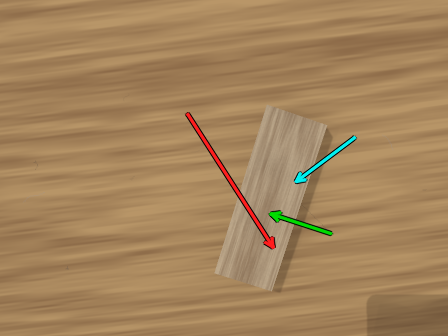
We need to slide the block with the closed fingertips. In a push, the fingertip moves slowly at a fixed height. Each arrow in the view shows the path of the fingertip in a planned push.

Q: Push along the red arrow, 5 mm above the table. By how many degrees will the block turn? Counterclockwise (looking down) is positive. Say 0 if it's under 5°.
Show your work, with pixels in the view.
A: The push goes from (187, 114) to (272, 246).
In the view, it goes mostly down.
The center of mass is at (270, 199).
The push's line passes left of the center of mass.
Pushing down, left of the center of mass, turns it counterclockwise.
Answer: 33
